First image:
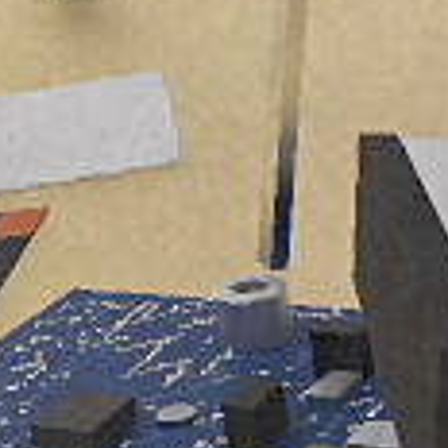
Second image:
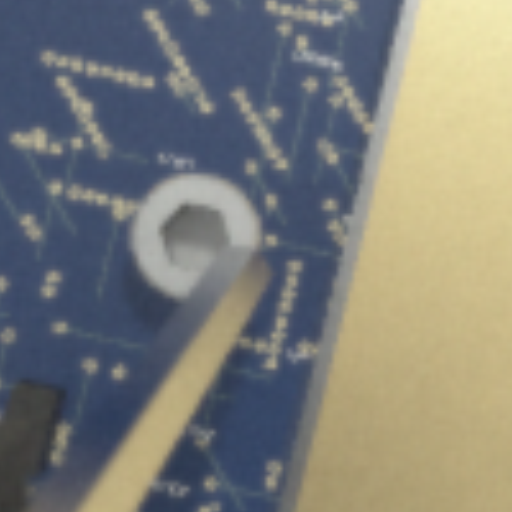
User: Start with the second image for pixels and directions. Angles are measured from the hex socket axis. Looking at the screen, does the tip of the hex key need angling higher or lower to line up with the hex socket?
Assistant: Lower
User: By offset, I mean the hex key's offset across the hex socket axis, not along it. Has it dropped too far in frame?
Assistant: Yes
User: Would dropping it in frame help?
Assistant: No
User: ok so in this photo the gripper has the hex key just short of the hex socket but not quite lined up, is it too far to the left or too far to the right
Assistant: too far to the right
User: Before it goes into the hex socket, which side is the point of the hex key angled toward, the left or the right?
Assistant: It's angled toward the right.
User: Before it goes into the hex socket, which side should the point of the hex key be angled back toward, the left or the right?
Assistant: It should be angled back toward the left.
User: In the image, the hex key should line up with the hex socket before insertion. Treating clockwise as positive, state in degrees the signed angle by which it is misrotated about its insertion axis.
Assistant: -12.9°
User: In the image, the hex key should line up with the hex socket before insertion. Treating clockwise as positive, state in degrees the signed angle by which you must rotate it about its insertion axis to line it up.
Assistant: +12.9°
